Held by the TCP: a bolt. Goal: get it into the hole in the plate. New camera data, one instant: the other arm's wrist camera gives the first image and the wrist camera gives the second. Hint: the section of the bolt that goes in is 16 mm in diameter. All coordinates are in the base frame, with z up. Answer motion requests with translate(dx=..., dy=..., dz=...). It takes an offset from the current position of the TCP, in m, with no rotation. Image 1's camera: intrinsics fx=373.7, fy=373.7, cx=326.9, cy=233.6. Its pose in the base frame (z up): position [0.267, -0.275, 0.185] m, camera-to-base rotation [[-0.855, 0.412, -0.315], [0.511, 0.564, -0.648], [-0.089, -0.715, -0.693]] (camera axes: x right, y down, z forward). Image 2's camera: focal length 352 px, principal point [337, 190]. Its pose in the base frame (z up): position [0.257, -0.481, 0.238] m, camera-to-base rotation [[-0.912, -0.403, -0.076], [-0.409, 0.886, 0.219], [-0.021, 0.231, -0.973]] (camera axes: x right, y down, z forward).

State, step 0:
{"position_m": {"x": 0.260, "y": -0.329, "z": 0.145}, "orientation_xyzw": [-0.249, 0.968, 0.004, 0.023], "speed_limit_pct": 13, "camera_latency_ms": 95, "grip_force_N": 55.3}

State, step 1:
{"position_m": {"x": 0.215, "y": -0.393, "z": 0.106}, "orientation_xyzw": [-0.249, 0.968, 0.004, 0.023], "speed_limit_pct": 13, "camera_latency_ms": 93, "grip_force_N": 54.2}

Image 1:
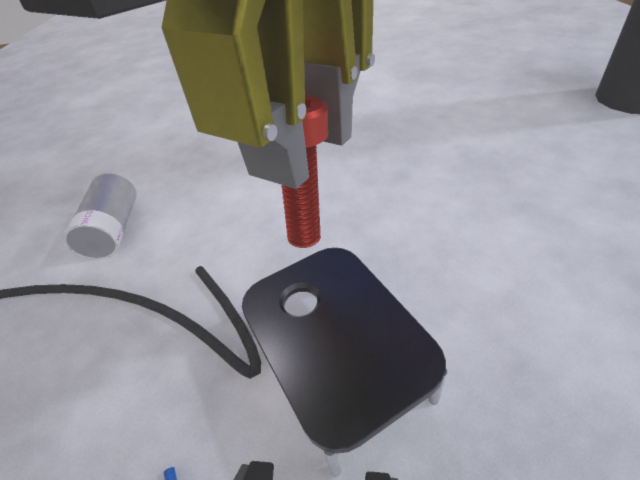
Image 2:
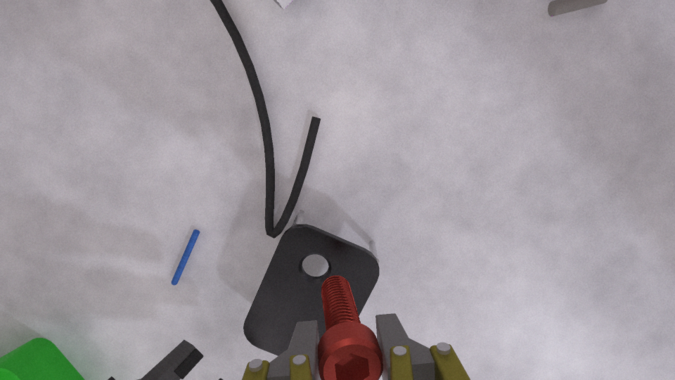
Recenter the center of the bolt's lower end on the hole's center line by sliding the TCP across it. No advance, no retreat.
translate(dx=0.011, dy=0.008, dz=0.000)
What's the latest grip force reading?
54.2 N
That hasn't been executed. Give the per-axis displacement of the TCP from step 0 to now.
{"x": -0.045, "y": -0.064, "z": -0.039}
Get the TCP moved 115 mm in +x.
translate(dx=0.115, dy=0.000, dz=0.000)
